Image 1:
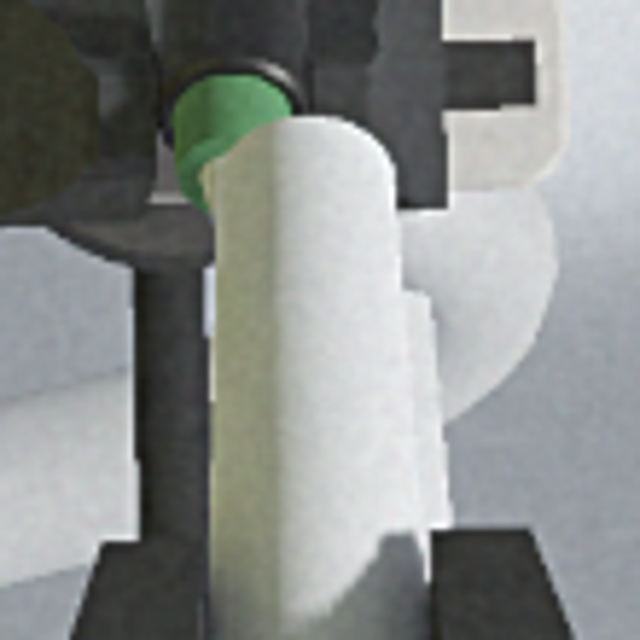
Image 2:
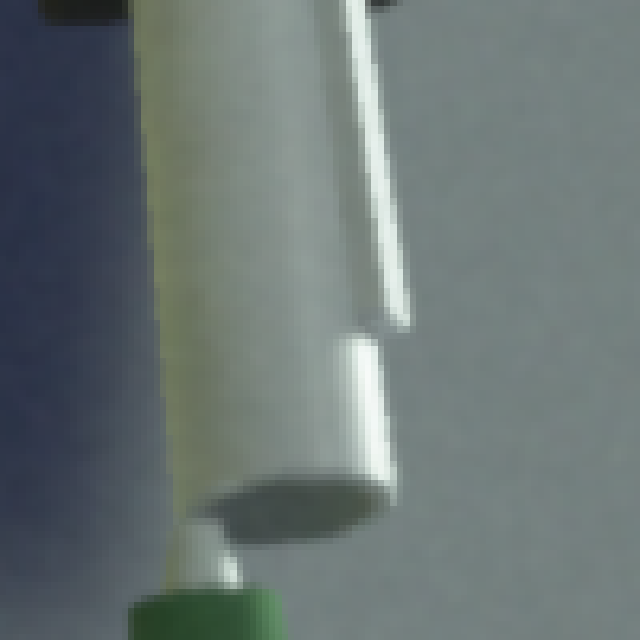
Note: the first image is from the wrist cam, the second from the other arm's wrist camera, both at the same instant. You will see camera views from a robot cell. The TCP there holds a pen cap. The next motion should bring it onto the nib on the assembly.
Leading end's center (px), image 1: (305, 182)
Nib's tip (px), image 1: (231, 217)
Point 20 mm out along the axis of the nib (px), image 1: (229, 402)
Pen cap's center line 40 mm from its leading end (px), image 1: (317, 572)
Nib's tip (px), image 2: (196, 527)
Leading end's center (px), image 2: (286, 513)
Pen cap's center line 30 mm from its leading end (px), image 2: (242, 113)
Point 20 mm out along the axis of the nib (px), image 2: (171, 233)
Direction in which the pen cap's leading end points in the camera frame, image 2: [0.10, 0.84, -0.53]
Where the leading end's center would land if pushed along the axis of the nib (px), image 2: (289, 543)
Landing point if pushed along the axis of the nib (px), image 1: (304, 166)

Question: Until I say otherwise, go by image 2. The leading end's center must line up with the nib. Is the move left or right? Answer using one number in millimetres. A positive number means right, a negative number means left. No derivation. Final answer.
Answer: -5.9

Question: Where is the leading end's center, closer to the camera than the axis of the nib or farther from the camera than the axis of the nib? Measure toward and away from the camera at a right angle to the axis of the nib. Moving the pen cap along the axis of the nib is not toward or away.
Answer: Farther

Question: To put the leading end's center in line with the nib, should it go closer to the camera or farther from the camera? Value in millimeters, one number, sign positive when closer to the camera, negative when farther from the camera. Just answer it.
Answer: 6.3

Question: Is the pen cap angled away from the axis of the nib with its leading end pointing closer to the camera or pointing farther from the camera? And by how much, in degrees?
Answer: Closer, 4°

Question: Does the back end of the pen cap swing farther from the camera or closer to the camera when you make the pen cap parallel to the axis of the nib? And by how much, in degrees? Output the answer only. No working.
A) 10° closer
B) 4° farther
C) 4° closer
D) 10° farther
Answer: C

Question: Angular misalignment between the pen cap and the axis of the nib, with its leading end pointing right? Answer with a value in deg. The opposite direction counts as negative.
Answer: 0

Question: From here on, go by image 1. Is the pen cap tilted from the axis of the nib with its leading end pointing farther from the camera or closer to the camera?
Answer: Farther

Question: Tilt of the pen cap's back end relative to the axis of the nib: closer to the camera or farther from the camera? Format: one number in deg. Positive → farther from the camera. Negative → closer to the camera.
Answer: -4

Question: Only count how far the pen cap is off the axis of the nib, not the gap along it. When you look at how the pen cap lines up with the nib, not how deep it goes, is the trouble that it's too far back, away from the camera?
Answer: No

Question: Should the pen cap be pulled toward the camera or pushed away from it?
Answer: pushed
